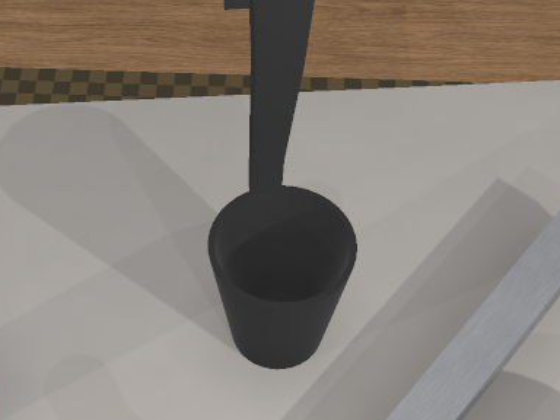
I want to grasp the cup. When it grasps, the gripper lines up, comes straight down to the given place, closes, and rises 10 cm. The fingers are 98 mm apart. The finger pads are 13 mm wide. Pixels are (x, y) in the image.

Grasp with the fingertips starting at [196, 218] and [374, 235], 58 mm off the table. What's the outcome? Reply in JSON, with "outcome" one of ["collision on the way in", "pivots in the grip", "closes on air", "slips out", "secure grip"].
{"outcome": "slips out"}
